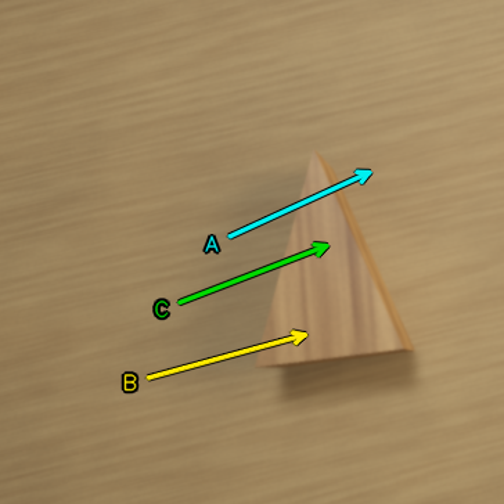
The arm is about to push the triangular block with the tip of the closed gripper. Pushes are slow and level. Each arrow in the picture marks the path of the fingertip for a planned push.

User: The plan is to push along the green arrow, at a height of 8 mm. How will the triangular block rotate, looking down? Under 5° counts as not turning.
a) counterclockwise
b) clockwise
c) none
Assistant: b
